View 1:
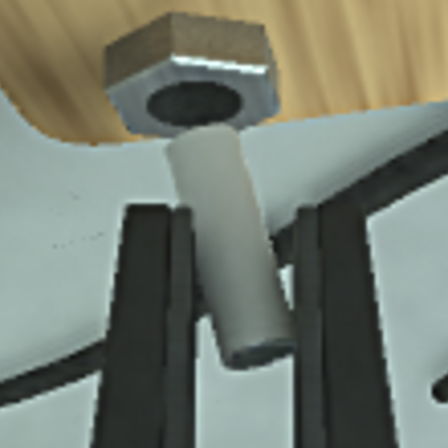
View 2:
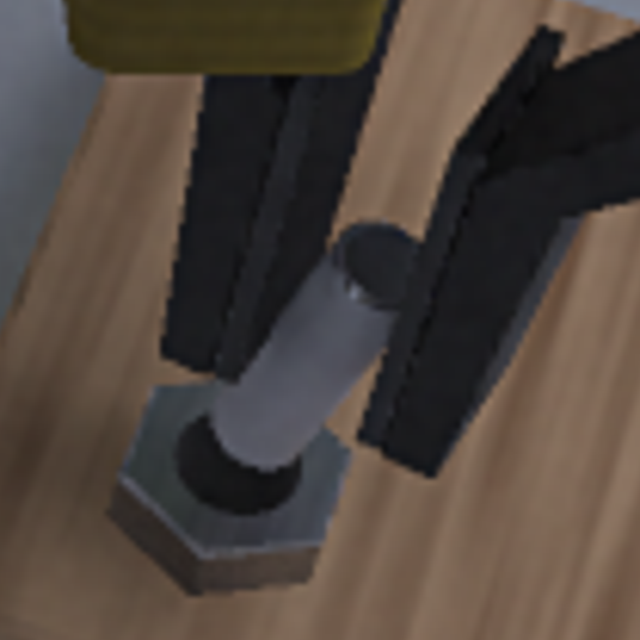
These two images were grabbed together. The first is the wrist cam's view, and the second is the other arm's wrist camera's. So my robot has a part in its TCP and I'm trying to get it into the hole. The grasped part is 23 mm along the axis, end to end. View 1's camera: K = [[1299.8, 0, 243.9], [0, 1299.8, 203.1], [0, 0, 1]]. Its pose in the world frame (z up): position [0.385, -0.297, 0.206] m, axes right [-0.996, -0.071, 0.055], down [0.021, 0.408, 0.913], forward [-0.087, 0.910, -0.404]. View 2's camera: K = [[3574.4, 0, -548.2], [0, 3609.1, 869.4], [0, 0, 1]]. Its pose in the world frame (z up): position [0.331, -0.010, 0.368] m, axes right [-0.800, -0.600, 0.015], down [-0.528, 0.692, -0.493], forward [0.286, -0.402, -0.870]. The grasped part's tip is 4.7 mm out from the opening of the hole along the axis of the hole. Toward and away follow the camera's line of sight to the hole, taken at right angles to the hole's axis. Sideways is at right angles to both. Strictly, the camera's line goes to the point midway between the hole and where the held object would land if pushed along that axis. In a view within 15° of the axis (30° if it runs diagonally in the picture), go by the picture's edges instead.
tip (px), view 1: (201, 143)
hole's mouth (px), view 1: (194, 104)
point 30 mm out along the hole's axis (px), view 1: (207, 390)
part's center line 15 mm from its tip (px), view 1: (240, 279)
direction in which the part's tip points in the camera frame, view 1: [-0.26, -0.89, 0.38]
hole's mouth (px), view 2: (237, 462)
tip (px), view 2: (259, 424)
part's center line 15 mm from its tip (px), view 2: (338, 322)
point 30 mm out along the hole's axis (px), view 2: (325, 208)
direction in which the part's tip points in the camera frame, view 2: [-0.18, 0.38, 0.91]
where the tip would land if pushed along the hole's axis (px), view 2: (246, 461)
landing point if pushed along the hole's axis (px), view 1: (199, 102)

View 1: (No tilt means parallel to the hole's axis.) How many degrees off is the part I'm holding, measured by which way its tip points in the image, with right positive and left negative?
-12°

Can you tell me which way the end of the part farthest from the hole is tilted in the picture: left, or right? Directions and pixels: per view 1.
Right

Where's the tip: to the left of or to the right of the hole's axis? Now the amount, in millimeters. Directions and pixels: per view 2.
0.6 mm right
